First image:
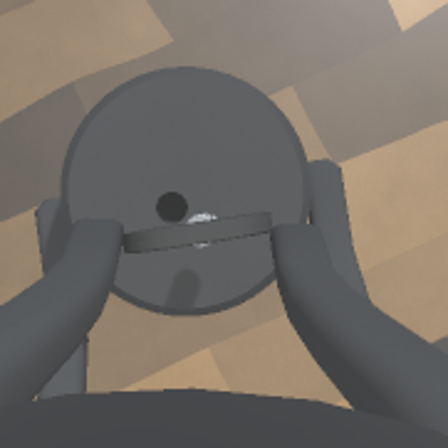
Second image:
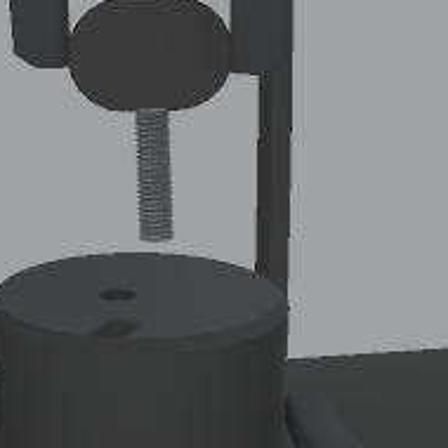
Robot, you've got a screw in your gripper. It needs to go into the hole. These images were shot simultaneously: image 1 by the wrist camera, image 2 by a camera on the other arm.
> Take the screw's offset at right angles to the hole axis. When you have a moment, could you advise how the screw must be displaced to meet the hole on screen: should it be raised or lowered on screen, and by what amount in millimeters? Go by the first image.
Raised, 3.2 mm
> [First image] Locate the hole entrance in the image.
(171,207)
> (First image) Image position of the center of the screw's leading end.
(205,227)
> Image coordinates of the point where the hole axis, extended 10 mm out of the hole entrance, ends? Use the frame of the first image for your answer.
(169,209)
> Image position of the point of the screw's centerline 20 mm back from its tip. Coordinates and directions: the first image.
(199,231)
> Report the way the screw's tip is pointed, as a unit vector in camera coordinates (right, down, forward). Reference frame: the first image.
[0.04, 0.02, 1.00]
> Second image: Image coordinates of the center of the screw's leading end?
(156,238)
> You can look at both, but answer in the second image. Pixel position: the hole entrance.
(117,295)
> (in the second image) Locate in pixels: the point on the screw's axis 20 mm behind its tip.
(151,95)
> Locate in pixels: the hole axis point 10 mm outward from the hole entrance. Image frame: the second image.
(117,228)
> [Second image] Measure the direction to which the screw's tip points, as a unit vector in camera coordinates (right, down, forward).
[0.04, 0.93, 0.36]
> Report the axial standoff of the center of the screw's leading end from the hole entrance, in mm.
9.5 mm
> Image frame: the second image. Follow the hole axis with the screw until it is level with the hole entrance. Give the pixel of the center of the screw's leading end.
(156,303)
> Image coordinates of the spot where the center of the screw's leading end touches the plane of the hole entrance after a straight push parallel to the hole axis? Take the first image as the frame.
(205,225)
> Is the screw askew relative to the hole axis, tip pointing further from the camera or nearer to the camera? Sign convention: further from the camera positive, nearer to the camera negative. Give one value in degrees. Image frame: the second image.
-1
